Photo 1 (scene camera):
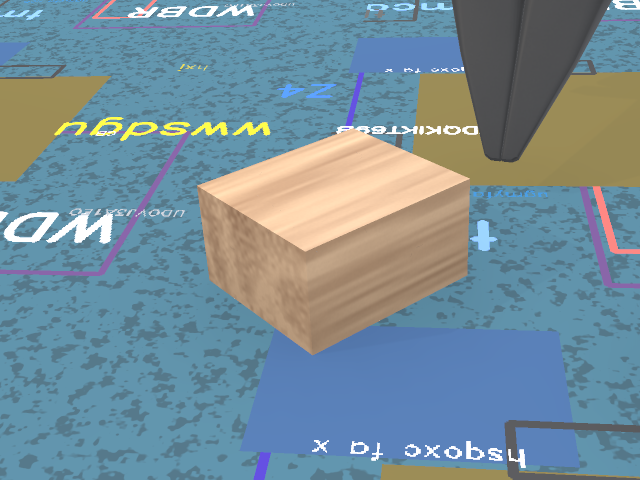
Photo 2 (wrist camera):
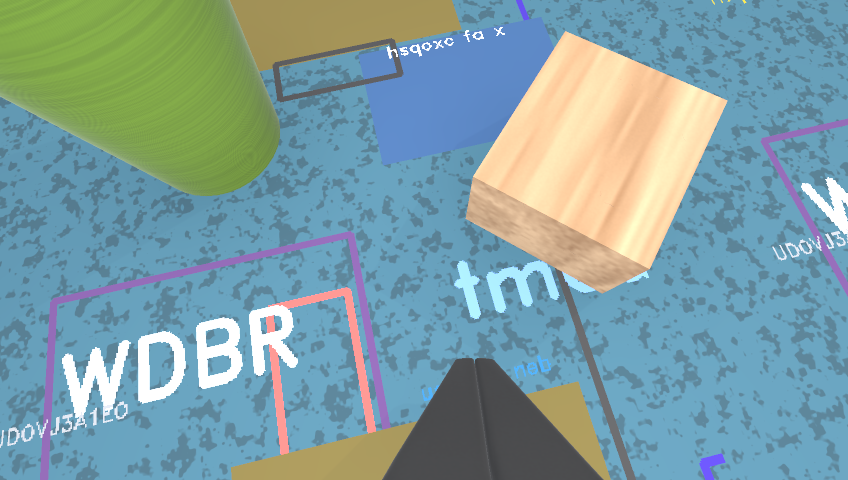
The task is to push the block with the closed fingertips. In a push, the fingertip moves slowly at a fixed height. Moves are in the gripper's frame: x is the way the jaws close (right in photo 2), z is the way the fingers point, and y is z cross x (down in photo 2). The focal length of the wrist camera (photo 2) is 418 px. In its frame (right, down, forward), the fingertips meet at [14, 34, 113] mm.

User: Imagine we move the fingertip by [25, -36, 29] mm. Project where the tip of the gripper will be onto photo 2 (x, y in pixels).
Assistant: [552, 206]

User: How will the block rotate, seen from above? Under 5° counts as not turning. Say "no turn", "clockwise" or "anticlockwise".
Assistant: no turn

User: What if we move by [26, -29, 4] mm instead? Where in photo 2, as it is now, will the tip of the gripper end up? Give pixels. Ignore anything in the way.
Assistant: [578, 259]
